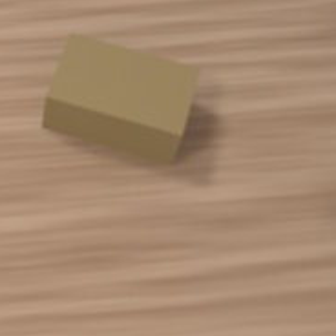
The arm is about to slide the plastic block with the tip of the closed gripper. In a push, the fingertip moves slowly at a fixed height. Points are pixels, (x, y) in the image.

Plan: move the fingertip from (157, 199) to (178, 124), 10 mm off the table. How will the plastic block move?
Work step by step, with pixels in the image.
In the image, it goes mostly up.
The center of mass is at (120, 98).
The push's line passes right of the center of mass.
Pushing up, right of the center of mass, turns it counterclockwise.
Answer: It slides, and turns counterclockwise by about 35° (seen from above).
